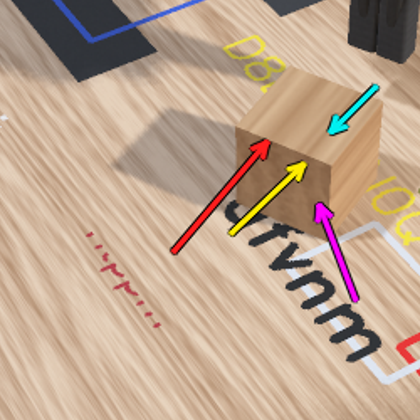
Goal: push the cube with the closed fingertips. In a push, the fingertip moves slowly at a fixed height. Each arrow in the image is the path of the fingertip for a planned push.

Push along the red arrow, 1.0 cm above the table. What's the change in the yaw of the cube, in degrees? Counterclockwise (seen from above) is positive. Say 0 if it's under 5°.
-41
